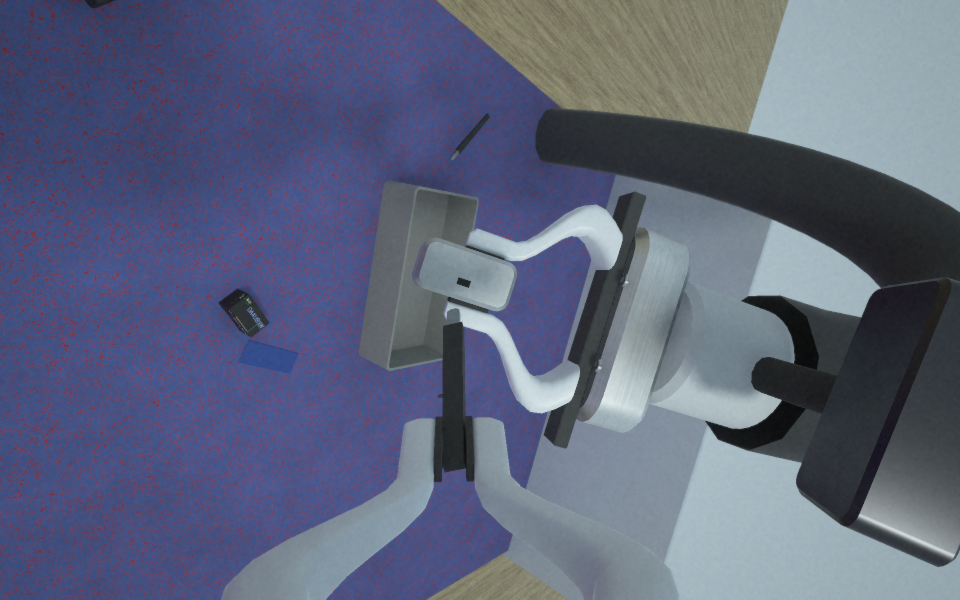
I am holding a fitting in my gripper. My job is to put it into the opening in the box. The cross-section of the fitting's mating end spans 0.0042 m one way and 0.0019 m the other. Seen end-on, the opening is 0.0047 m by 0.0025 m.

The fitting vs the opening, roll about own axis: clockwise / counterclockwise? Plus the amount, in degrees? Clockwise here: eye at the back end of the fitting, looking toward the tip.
counterclockwise, 33°

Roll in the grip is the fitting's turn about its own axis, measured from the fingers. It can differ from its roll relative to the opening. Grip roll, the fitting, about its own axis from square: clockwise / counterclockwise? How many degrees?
counterclockwise, 13°

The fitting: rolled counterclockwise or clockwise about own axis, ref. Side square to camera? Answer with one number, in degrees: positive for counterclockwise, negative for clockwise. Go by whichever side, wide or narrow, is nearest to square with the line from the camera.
13

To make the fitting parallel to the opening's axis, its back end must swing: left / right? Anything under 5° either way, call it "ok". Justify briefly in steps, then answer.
Tip at (453, 309)
50 mm back along its center line: (453, 401)
If it were straight, that would be at (484, 325)
The difference has a component of 27.0 px left
At about 3.98 px/mm, that's 27.0 / 3.98 = 6.8 mm
Its back end leans asin(6.8 / 50) = 8° that way, so its tip points right
=> right

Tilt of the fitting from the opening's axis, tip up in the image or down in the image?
up

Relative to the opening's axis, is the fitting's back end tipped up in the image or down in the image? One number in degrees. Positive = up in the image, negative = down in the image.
-23

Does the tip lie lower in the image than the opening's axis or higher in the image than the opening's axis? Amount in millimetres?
lower, 9.0 mm

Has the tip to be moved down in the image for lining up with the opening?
no

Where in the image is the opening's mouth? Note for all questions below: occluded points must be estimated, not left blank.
(463, 282)

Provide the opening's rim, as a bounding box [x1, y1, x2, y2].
[456, 277, 471, 288]

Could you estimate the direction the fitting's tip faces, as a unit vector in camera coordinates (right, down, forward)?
[-0.06, -0.44, 0.90]

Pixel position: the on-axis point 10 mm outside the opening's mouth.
(468, 283)

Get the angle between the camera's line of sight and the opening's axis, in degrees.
10°

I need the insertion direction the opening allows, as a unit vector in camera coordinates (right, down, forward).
[-0.21, -0.05, 0.98]

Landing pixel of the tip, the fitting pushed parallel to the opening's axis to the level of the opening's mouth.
(451, 308)

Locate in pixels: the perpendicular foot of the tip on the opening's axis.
(466, 283)
